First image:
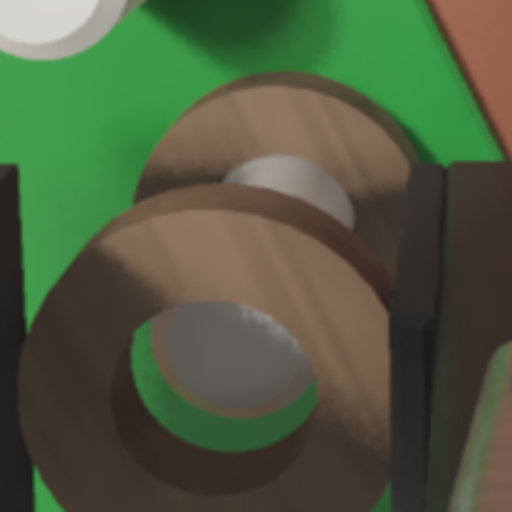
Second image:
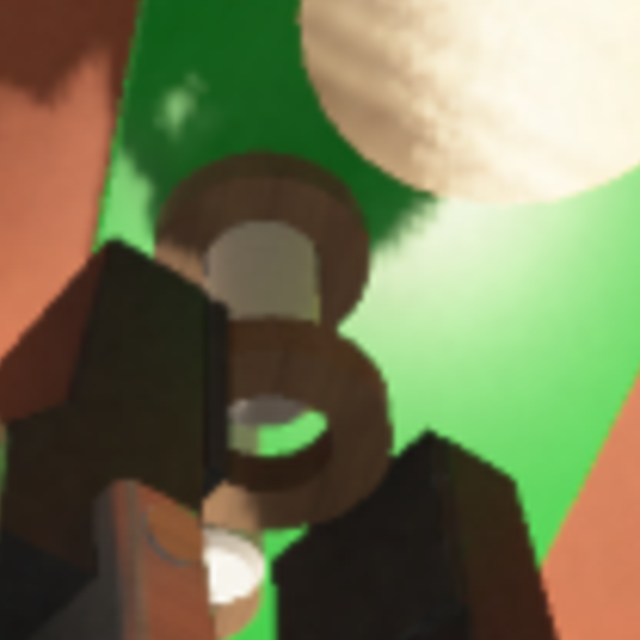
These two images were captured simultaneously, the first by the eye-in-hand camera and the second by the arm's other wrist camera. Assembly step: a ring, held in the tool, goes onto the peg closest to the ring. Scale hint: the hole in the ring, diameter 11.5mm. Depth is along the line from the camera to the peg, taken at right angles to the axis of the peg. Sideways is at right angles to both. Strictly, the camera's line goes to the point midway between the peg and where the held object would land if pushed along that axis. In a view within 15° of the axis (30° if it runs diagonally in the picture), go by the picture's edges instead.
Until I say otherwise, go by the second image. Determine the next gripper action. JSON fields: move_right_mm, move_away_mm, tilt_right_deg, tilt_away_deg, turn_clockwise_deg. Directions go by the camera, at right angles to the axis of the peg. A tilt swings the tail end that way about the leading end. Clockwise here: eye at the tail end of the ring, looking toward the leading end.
{"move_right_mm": 0.0, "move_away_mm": 0.0, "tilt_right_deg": 0, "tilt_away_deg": -1, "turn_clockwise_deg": 0}
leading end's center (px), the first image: (229, 359)
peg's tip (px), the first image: (234, 345)
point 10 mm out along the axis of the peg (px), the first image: (202, 430)
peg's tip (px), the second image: (265, 394)
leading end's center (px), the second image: (266, 408)
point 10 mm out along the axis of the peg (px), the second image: (267, 474)
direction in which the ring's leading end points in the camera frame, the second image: [0.00, -0.64, 0.77]
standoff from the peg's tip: 1.8 mm
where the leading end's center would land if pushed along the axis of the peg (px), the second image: (265, 394)
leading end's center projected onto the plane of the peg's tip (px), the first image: (234, 345)
